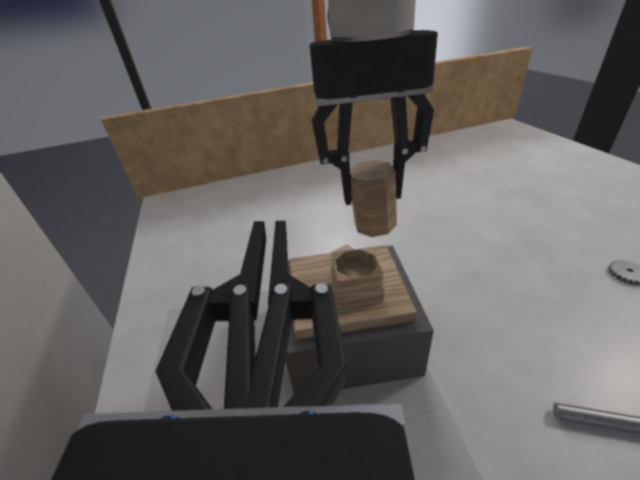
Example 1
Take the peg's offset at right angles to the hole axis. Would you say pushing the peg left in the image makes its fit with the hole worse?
No

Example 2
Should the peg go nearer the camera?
Yes

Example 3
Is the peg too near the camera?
No

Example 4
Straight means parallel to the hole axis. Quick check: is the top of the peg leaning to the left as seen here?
Yes.

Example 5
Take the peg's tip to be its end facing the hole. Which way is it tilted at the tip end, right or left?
right

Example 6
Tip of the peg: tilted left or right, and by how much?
Right by 5°
